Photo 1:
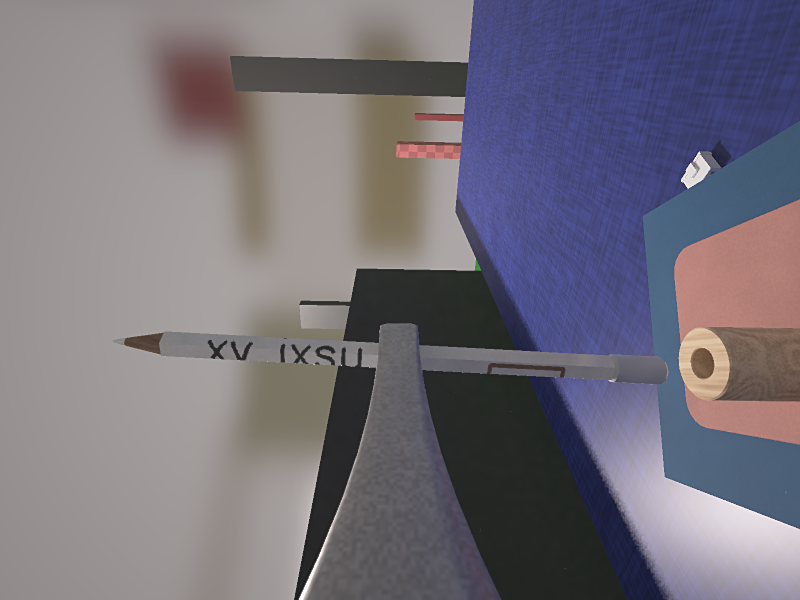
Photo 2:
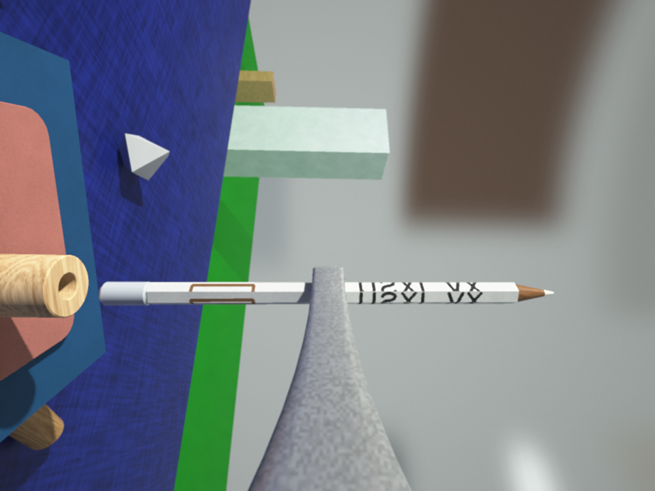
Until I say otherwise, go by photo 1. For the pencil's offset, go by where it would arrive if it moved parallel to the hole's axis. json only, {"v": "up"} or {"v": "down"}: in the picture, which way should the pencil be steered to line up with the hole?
{"v": "up"}
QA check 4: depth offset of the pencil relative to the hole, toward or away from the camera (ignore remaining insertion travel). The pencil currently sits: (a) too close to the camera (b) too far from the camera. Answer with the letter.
a
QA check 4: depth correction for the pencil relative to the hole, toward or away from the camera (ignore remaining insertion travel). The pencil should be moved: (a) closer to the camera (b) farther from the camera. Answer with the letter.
b
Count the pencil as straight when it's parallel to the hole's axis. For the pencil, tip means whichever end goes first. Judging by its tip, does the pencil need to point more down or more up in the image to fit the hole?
up
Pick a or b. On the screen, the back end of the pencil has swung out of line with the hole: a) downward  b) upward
b
